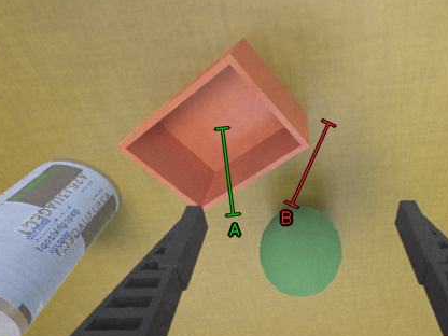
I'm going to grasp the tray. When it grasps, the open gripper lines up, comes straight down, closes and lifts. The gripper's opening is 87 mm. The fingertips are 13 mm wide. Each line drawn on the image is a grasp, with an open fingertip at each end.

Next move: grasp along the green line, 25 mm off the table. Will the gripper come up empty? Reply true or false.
false
